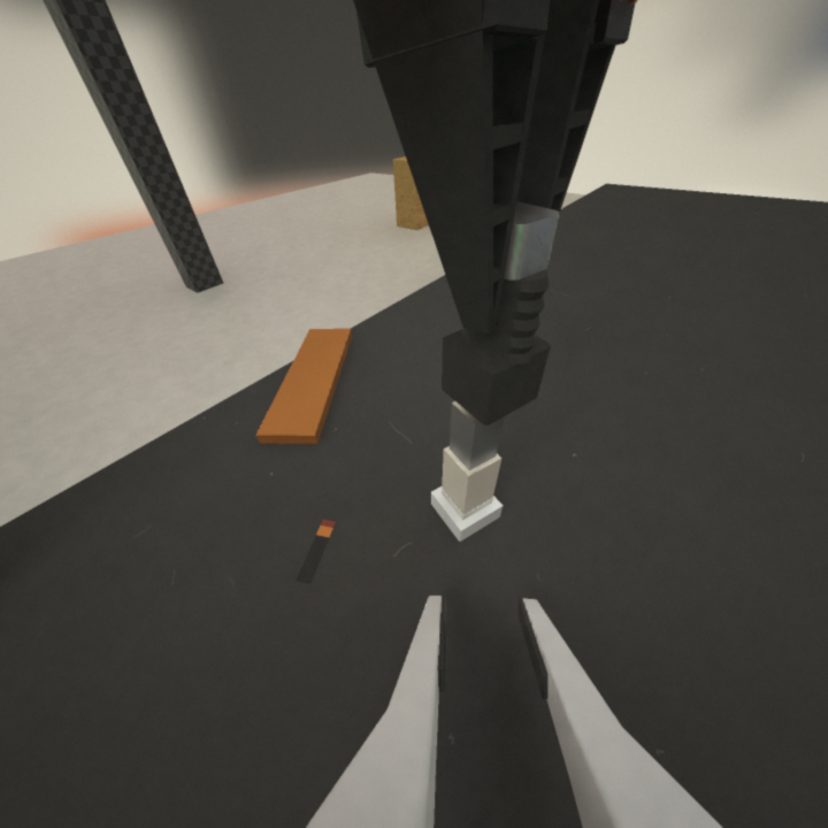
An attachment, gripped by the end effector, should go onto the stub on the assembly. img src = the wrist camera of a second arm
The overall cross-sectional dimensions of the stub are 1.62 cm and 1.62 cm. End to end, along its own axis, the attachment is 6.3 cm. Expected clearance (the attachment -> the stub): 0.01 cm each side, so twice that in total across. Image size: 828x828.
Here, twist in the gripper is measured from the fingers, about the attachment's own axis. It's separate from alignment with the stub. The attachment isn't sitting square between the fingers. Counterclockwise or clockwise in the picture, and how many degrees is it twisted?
Clockwise, 18°
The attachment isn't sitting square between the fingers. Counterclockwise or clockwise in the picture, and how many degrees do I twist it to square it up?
Counterclockwise, 18°
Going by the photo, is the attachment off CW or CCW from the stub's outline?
It's off 2° CCW.
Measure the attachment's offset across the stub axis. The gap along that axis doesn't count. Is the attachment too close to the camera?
Yes.
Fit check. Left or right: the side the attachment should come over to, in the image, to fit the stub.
Left
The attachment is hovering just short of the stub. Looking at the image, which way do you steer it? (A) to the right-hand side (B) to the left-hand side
B
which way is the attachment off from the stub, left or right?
right
